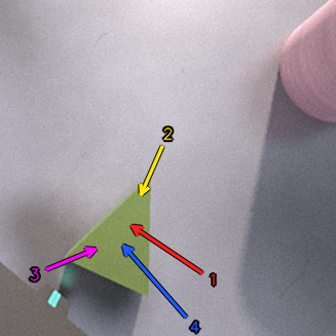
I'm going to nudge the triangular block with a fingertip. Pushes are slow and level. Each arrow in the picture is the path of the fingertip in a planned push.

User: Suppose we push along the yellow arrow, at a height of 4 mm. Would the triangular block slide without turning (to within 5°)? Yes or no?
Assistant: Yes
